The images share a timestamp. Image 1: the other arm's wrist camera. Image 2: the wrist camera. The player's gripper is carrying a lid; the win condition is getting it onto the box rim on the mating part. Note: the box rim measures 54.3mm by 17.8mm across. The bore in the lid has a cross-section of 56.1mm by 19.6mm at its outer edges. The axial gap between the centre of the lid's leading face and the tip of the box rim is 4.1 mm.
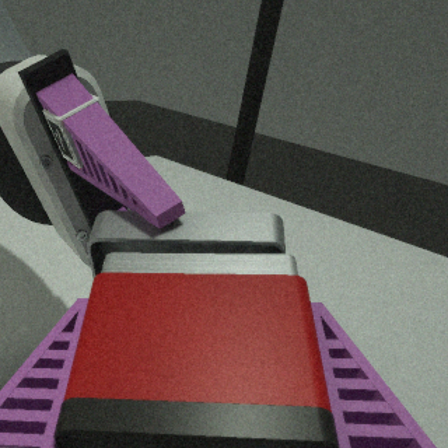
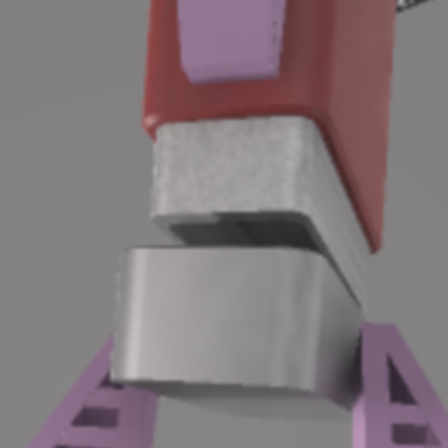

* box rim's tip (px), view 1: (197,278)
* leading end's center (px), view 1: (183,269)
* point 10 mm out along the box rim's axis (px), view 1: (198,256)
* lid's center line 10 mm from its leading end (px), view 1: (186,248)
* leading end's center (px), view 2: (269,298)
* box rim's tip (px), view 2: (275,275)
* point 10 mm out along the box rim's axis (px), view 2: (271,350)
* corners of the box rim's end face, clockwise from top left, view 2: (143,214), (305,209), (368,318), (256,317)
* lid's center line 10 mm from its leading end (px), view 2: (263,377)
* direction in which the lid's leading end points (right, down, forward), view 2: [0.08, -1.00, -0.01]
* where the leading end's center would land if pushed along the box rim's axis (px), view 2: (271,266)
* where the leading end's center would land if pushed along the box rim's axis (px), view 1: (183,278)

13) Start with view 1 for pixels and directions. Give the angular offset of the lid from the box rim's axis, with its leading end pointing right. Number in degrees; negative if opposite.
-2

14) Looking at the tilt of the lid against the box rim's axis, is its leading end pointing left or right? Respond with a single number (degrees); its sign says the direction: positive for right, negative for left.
-2

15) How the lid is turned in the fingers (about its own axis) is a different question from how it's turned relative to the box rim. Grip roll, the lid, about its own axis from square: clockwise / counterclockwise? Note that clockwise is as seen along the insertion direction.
counterclockwise

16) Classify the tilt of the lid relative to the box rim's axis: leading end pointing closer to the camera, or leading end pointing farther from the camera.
farther

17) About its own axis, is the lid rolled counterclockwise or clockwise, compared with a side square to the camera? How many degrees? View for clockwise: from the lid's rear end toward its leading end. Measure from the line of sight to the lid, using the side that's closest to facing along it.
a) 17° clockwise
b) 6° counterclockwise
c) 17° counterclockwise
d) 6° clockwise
d

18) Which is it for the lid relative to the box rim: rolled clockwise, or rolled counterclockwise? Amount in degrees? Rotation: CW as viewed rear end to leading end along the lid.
1° clockwise

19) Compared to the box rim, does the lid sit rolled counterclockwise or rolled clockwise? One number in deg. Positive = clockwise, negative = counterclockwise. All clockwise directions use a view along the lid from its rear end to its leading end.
1

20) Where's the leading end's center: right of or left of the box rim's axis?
left

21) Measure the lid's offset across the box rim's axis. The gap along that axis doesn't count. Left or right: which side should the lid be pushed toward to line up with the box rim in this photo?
right

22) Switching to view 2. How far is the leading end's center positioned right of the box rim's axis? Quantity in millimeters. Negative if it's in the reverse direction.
-1
